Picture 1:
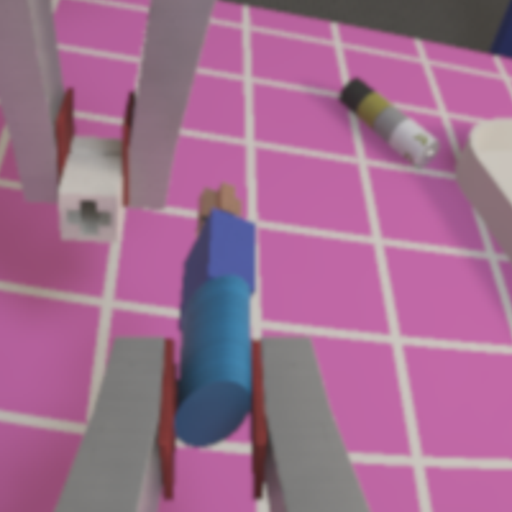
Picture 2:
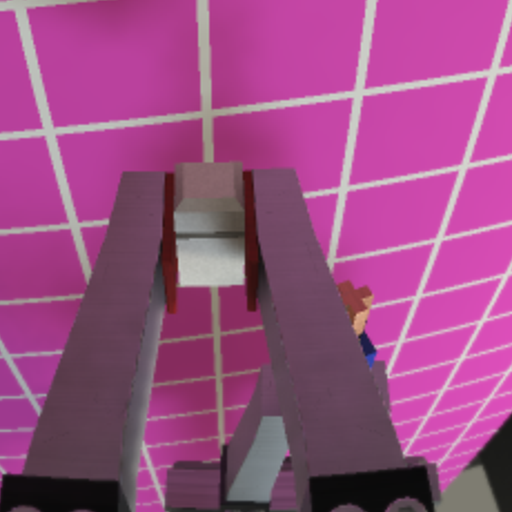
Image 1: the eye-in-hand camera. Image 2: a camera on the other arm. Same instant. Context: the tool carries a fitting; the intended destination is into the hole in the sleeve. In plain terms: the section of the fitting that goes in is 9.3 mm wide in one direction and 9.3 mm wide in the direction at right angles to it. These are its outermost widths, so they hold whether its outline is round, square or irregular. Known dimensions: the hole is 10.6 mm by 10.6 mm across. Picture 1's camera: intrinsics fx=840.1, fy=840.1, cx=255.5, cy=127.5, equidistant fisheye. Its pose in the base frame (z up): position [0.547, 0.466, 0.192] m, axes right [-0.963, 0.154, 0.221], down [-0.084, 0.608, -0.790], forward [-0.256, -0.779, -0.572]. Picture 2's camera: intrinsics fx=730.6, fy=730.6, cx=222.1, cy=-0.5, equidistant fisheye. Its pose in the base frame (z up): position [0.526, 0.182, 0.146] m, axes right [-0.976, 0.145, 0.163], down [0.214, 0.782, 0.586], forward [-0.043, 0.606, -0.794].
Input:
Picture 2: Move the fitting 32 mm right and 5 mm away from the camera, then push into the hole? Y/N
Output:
No. That move goes the wrong way. Twist the fitting 19.5 deg counterclockwise, as seen from its back end. Move the fitting 32 mm left and 5 mm away from the camera. Then slide it straight in.
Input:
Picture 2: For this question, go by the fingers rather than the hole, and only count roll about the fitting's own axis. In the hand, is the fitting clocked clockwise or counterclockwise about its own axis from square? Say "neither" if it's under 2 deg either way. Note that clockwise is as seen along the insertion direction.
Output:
Clockwise
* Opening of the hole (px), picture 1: (88, 218)
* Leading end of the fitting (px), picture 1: (220, 198)
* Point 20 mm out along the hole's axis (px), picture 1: (76, 274)
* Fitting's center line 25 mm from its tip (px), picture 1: (217, 273)
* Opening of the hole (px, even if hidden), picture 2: (211, 261)
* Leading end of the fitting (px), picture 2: (352, 296)
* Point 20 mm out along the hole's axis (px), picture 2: (213, 310)
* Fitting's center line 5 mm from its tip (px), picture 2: (349, 308)
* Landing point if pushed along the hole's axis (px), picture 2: (353, 290)
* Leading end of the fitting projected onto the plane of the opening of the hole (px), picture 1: (220, 191)
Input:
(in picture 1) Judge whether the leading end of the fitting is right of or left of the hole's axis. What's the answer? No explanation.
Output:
Right
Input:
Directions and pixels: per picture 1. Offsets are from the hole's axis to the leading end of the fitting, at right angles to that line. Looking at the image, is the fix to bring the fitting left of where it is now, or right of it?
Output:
The fix is to bring it left.
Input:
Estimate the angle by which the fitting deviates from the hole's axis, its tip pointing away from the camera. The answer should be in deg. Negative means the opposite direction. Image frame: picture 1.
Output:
-1.5
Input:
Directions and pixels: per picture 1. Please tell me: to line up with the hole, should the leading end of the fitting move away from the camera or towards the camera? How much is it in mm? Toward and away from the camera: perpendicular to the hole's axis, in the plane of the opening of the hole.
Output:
12 mm away
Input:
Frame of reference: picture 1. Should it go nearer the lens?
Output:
No
